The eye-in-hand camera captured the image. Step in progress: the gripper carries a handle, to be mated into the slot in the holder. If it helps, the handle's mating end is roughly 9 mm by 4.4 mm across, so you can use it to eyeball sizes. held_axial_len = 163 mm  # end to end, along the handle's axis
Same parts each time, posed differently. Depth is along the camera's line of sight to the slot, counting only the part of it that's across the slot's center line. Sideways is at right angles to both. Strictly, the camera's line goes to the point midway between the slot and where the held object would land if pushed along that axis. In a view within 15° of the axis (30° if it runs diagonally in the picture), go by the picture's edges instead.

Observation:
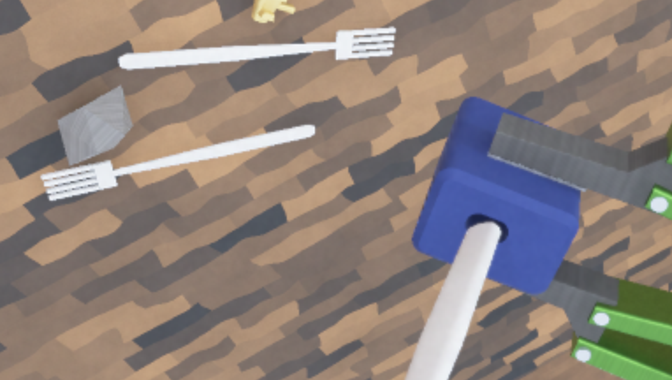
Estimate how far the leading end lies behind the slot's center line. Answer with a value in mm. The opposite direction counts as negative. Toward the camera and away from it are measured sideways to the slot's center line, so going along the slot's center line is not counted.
-3

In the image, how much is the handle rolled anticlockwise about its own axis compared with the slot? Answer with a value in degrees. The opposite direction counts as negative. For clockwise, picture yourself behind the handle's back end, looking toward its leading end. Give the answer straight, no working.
35.1

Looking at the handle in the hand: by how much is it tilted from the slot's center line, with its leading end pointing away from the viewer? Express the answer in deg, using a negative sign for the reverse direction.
9.6
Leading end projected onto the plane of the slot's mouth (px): x=487, y=218
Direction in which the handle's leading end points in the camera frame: [0.12, -0.39, 0.91]
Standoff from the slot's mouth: 5 mm

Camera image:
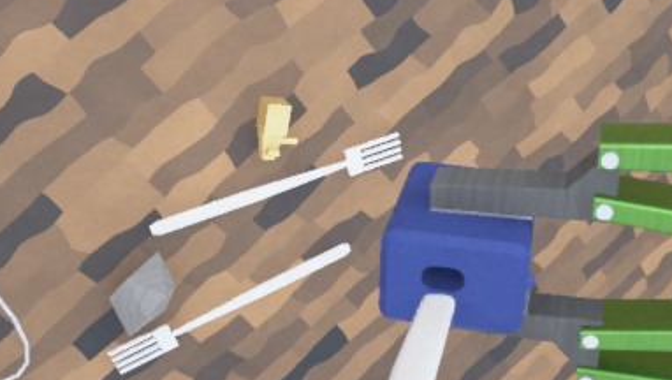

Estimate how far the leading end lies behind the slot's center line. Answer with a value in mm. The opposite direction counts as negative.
4

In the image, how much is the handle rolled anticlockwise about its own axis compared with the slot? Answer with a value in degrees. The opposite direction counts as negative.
2.0

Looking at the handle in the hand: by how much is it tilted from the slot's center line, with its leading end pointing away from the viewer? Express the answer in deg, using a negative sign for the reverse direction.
17.1
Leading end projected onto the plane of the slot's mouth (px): x=441, y=292
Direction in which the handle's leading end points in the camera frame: [0.01, -0.20, 0.98]
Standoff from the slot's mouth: 3 mm

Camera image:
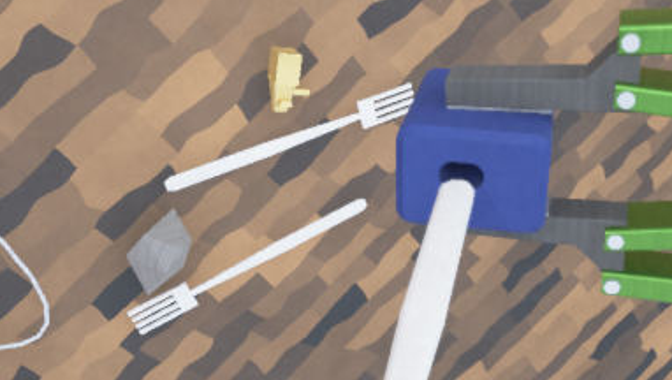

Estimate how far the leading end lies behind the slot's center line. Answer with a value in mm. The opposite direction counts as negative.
0

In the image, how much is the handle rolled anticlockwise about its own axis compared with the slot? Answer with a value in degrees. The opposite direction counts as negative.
0.0

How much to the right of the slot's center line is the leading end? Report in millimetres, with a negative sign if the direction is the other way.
0

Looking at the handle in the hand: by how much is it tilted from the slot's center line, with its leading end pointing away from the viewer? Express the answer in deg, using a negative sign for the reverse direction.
0.0
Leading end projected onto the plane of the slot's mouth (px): x=461, y=175
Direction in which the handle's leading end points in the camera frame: [0.07, -0.49, 0.87]
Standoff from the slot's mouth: 6 mm

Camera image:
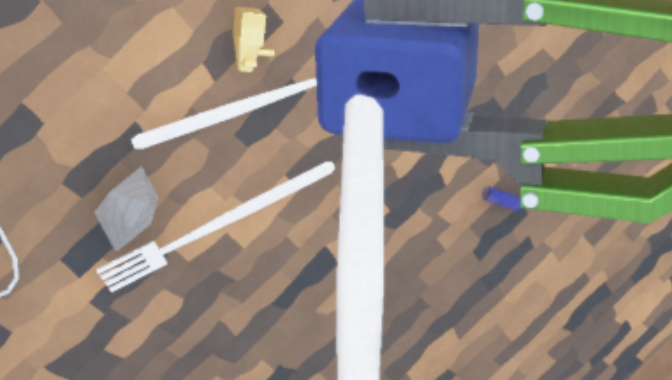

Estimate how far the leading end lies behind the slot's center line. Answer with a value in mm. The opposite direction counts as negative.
-7

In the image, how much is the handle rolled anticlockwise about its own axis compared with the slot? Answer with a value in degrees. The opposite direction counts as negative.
-17.7

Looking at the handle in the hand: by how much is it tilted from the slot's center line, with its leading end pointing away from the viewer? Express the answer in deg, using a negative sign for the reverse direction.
-5.6
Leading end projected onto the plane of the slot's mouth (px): x=387, y=62
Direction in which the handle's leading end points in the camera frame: [-0.11, -0.67, 0.73]
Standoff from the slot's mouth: 30 mm

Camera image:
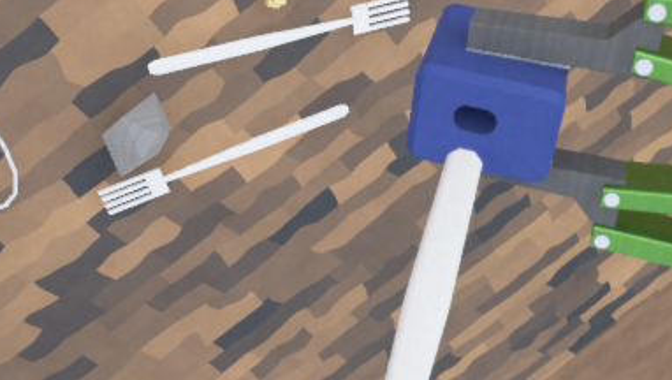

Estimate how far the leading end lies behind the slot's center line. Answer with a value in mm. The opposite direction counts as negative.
0

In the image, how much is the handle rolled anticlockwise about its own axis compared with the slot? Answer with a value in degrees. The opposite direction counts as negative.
0.0

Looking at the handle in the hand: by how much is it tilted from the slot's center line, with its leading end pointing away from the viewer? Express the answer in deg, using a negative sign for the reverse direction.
0.4
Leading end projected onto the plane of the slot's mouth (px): x=474, y=121
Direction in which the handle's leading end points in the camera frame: [0.09, -0.56, 0.82]
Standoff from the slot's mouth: 19 mm

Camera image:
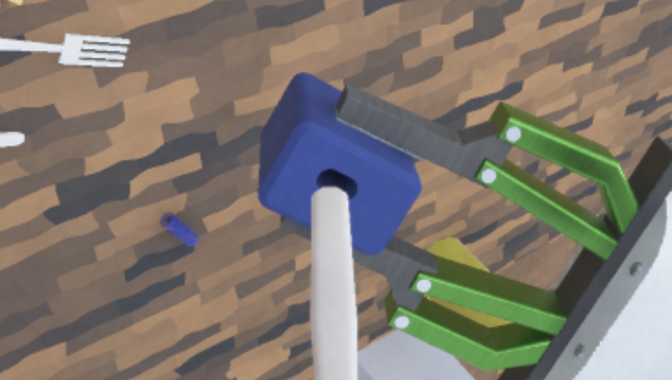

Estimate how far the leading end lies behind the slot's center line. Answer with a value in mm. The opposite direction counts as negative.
-8

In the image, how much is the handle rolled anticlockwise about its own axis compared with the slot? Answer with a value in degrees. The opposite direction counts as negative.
30.7

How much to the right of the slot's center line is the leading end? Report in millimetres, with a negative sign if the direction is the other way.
-2

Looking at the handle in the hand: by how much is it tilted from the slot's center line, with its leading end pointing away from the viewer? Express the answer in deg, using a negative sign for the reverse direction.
0.2
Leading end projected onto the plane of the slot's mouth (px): x=325, y=159
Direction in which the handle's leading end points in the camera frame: [-0.19, -0.47, 0.86]
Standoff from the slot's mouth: 22 mm

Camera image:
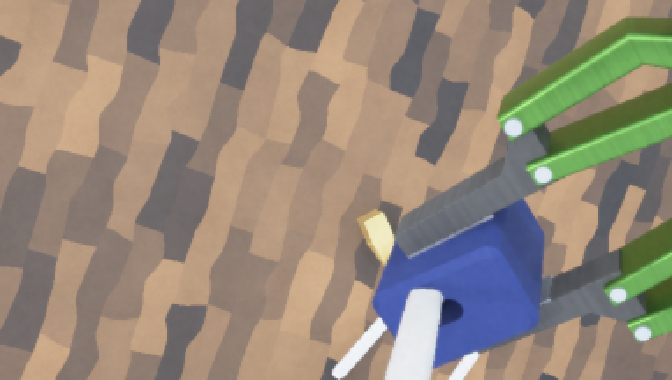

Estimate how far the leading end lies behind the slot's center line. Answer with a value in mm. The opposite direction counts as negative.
-5

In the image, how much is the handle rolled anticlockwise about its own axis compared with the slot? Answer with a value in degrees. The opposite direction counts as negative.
-31.7

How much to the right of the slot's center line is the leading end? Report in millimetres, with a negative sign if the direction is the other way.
-6

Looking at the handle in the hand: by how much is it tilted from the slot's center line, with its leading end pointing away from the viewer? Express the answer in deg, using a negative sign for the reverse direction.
17.8
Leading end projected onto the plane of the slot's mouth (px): x=426, y=291
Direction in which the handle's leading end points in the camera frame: [-0.03, -0.22, 0.98]
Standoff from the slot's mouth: 1 mm

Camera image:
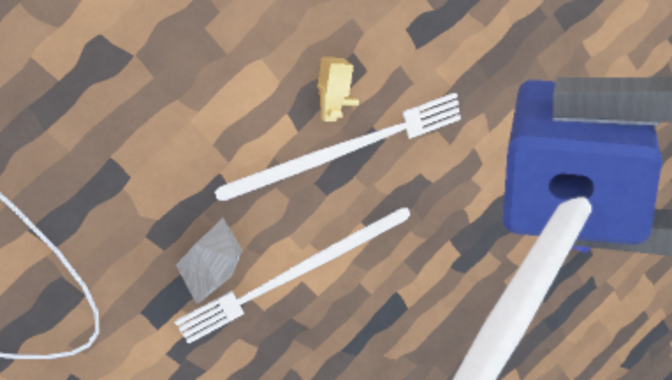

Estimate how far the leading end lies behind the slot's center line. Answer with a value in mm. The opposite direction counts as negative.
0

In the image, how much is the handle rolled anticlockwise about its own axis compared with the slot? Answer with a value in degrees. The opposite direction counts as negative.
23.5

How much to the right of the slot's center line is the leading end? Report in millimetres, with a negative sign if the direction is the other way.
2

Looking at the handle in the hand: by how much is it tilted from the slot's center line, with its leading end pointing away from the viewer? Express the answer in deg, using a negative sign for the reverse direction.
1.3
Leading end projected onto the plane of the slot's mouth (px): x=577, y=185
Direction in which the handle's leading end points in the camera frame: [0.30, -0.45, 0.84]
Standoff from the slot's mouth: 11 mm
